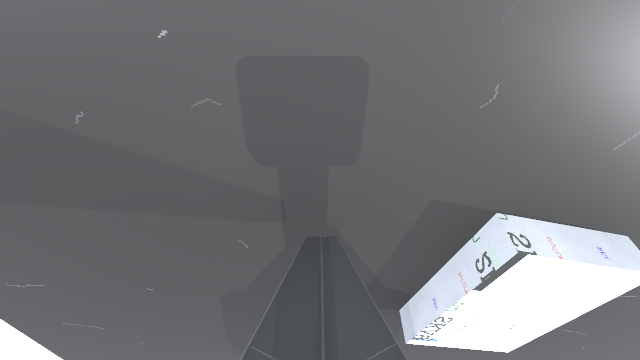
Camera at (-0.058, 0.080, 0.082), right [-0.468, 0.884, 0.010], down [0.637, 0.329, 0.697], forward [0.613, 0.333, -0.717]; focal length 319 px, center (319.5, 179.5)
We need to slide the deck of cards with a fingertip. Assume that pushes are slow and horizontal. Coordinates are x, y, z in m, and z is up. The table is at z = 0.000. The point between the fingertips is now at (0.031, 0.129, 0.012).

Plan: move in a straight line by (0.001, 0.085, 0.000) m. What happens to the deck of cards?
It slides along with almost no turn.
